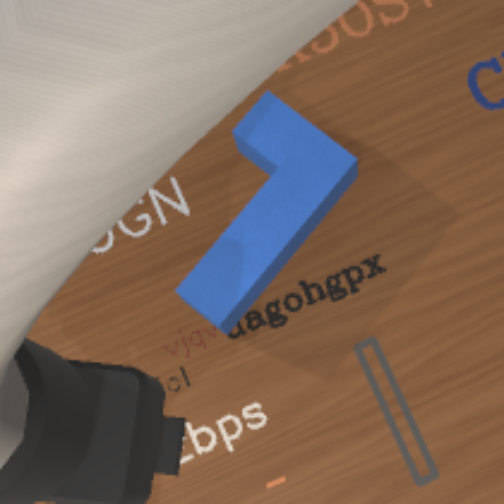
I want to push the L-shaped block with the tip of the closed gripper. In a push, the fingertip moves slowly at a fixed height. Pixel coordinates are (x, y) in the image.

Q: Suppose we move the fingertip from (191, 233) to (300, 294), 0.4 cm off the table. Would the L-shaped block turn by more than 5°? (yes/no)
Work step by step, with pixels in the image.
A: In the image, it goes mostly right.
The center of mass is at (271, 211). Projected to the push's height, it's at (272, 216).
The push's line passes below the center of mass.
Pushing right, below the center of mass, turns it counterclockwise.
Answer: yes
